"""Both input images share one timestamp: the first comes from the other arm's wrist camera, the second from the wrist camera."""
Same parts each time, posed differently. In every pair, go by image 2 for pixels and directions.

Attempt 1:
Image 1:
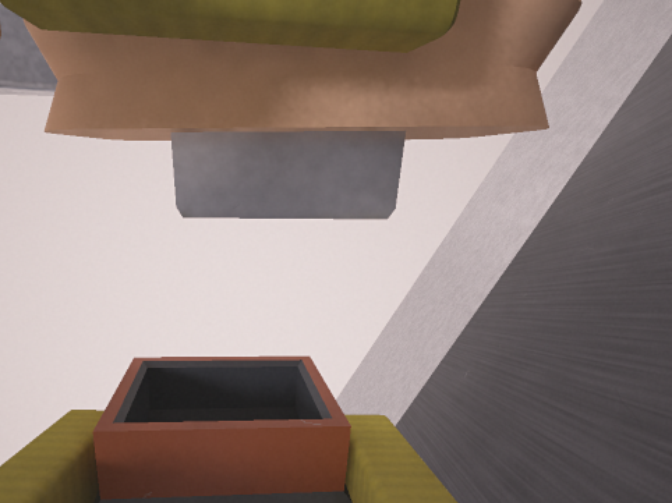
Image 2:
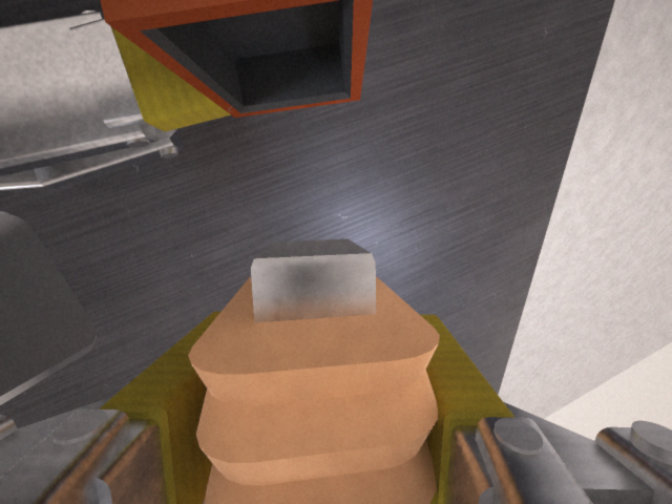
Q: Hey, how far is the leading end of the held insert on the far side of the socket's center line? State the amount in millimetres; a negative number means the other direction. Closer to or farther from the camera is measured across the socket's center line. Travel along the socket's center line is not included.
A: 9
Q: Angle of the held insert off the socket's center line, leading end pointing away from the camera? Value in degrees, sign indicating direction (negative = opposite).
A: 1
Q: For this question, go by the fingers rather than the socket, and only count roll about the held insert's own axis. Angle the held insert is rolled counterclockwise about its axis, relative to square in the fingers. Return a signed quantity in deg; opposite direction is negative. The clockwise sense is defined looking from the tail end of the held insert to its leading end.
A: -8
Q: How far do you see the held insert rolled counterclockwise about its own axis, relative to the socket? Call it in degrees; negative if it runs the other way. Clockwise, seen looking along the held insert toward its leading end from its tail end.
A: -8
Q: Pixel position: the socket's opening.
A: (278, 75)
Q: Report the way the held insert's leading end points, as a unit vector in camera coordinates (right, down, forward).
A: [-0.03, -0.99, -0.13]

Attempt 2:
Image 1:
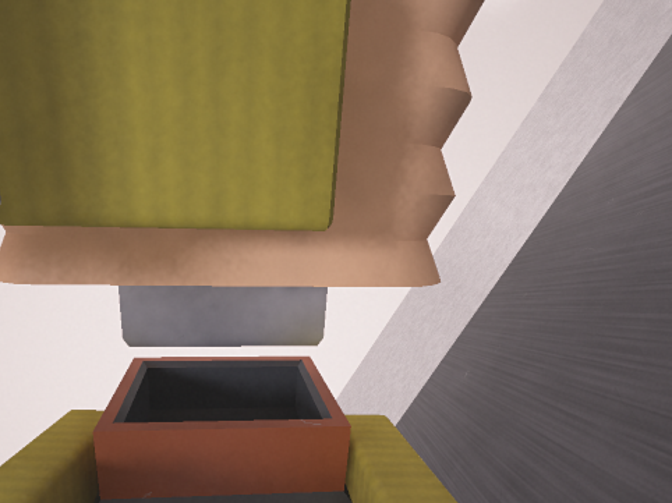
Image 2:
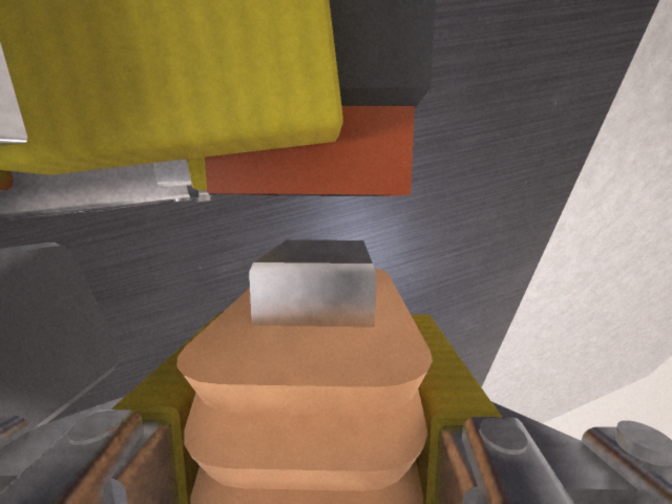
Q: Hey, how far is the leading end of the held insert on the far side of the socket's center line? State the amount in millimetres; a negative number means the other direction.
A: 0
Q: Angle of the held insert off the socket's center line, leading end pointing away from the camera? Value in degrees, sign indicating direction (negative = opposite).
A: 0
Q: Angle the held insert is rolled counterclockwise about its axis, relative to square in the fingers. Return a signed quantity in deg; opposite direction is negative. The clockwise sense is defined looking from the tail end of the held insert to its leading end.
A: 0
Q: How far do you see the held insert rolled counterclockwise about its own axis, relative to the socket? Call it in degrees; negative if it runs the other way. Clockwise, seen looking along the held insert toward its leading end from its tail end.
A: 0
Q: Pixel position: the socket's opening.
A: (320, 195)
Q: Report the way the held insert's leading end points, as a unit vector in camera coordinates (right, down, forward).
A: [0.01, -0.99, -0.17]

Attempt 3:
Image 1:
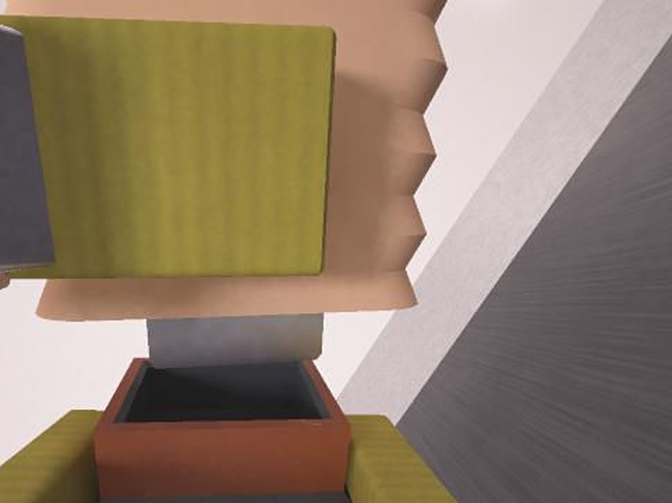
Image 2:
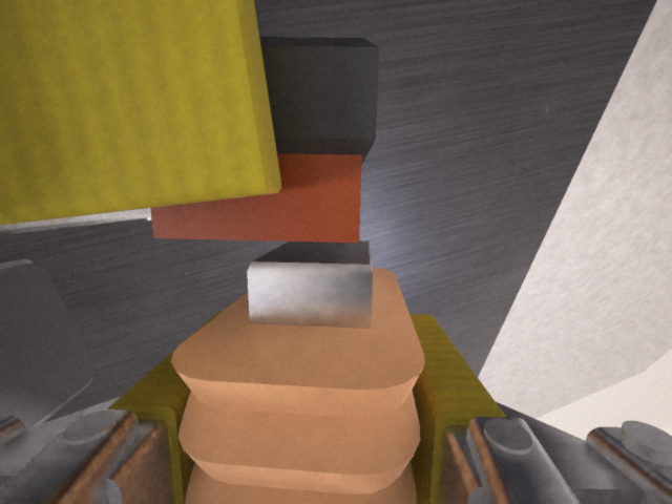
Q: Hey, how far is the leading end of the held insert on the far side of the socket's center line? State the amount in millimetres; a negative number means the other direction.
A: 1
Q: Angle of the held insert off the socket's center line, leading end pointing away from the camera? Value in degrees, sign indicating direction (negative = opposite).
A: 1
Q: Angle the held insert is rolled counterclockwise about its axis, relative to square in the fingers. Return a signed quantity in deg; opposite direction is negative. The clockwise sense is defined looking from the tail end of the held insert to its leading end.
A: 4
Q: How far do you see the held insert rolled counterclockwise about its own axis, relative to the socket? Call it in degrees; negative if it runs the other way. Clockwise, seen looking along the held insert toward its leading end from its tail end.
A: 4
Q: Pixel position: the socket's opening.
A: (283, 225)
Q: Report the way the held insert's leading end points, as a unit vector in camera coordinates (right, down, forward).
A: [0.01, -0.99, -0.17]

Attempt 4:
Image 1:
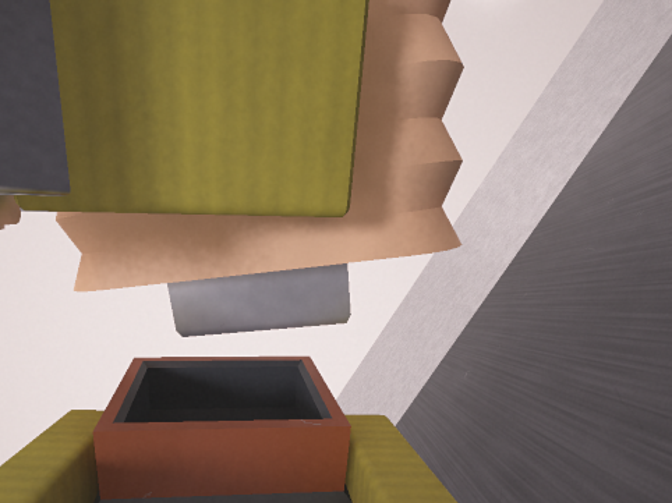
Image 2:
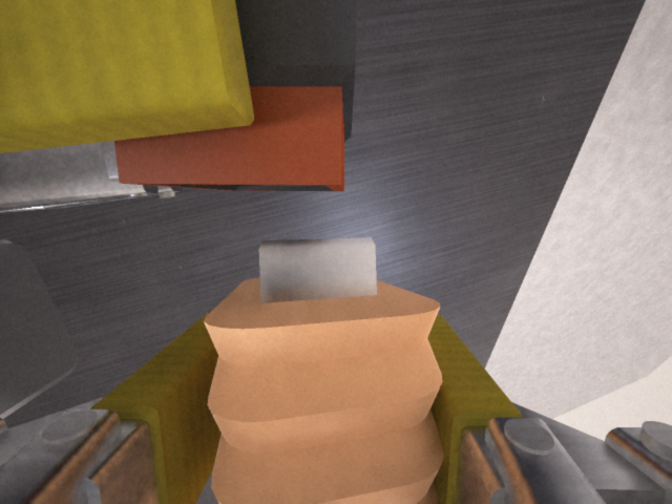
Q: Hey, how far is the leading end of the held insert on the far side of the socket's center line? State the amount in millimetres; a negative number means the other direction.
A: 6
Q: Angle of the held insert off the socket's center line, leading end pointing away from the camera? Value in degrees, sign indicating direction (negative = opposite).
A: 9
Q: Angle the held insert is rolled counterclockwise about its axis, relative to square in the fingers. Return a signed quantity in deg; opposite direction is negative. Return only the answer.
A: -13
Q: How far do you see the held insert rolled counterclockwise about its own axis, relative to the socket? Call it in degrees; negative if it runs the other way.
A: -13
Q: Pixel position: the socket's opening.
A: (267, 188)
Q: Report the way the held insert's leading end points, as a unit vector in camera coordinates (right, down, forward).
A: [-0.03, -1.00, -0.02]

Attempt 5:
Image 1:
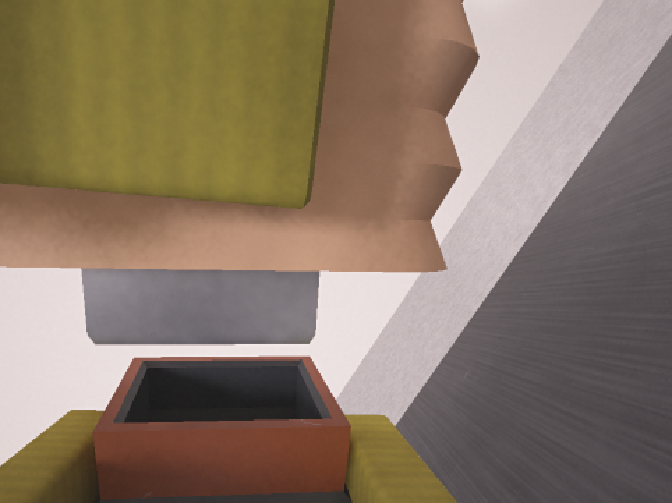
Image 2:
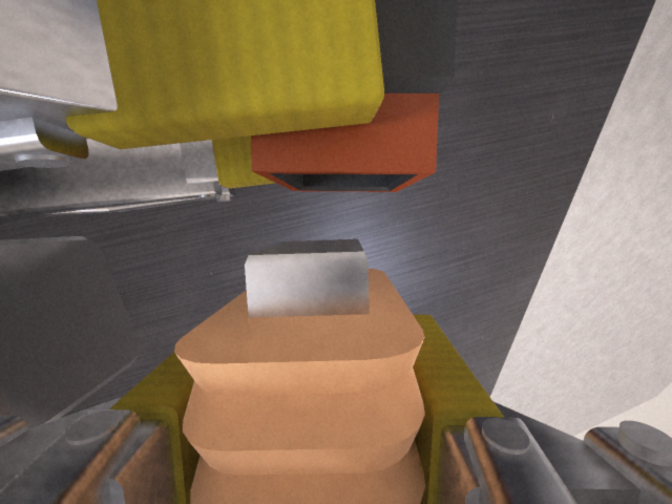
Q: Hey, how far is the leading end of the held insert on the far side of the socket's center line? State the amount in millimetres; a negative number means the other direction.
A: -2
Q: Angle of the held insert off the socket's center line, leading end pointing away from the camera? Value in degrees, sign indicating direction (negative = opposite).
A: 0
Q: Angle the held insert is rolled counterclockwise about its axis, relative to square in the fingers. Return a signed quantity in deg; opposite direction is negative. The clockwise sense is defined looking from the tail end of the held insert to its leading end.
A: 0
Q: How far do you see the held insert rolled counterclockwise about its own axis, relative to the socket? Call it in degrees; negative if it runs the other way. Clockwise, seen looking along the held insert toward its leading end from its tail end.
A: 0
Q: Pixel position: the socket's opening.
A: (344, 184)
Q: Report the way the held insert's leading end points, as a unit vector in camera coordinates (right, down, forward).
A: [-0.04, -0.99, -0.11]

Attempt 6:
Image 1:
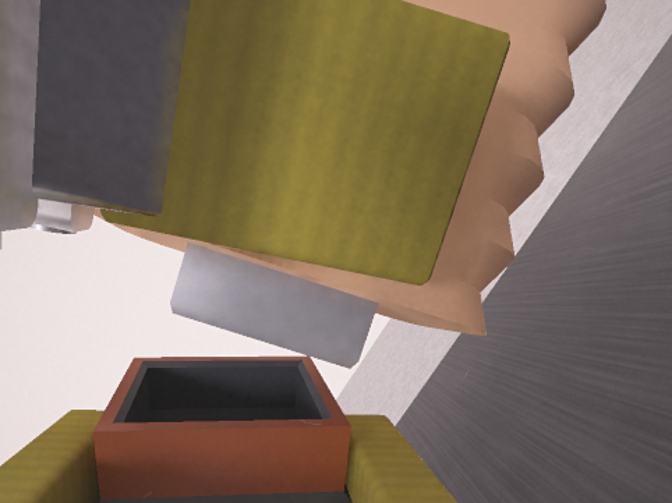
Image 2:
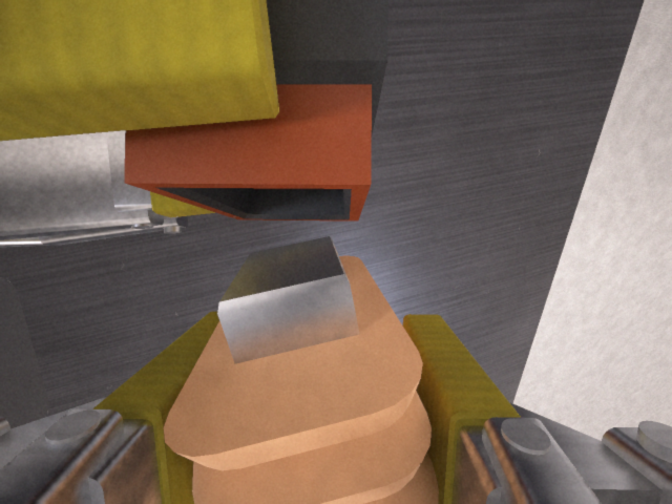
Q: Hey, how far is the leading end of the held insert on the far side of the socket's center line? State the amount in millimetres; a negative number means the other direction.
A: 6
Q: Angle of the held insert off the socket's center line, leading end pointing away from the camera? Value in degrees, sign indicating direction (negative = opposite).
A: -15
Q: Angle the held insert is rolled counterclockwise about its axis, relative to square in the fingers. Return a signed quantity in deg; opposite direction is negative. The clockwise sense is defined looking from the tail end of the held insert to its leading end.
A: -8
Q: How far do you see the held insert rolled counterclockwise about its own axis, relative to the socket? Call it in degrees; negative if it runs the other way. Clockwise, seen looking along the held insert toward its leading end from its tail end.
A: -6
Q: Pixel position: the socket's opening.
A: (281, 208)
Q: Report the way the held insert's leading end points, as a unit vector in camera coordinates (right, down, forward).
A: [-0.19, -0.94, -0.28]
